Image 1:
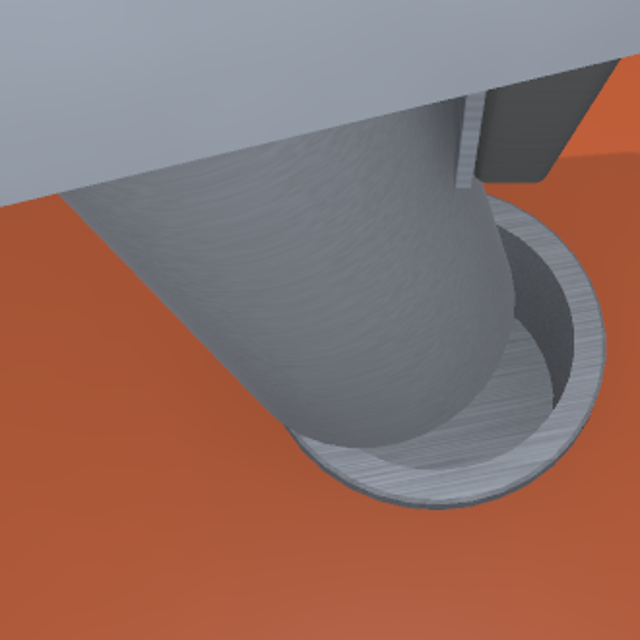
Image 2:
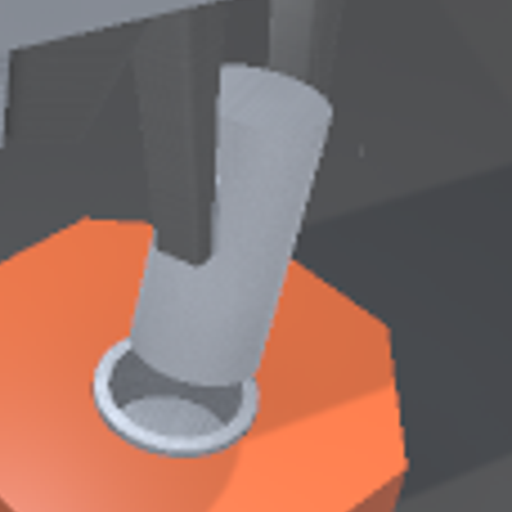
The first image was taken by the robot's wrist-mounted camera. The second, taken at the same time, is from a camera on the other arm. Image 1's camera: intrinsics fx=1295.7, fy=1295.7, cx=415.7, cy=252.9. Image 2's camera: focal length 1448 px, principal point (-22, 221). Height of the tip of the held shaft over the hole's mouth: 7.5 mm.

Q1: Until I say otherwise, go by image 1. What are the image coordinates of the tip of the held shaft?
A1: (371, 308)
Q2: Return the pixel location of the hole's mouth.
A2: (434, 334)
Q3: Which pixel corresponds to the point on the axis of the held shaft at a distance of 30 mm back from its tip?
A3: (285, 164)
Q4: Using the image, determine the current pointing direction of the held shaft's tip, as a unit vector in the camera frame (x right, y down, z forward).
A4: [0.20, 0.42, 0.89]
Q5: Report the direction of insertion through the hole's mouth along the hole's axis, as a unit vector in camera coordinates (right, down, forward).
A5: [-0.02, 0.44, 0.90]
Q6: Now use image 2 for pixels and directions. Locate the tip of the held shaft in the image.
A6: (194, 345)
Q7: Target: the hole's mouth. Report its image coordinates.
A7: (176, 386)
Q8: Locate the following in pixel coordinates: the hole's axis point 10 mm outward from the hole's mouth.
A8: (180, 354)
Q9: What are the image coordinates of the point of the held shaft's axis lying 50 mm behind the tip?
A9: (247, 144)
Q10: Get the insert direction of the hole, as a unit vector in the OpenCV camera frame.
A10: [-0.01, 0.76, 0.65]
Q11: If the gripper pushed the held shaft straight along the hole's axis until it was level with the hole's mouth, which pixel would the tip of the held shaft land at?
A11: (191, 369)
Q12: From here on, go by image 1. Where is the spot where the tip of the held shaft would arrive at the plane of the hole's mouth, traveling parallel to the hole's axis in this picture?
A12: (372, 337)
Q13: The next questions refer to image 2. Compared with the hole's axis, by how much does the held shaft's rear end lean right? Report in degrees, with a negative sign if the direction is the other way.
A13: +5
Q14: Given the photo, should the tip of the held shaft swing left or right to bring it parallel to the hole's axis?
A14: Right
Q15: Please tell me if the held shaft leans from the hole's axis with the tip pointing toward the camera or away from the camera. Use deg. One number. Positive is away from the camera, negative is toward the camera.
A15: -11
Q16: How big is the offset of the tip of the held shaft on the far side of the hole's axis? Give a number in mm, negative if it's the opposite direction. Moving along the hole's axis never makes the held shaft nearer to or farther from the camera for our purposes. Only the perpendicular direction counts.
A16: +6
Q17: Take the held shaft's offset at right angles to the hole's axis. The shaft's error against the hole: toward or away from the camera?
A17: Away
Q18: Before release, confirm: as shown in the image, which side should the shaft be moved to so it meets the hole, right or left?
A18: Left
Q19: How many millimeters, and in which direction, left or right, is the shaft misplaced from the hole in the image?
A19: 3 mm, right
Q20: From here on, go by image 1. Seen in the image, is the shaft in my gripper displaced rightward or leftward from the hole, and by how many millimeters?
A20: Leftward, 7 mm
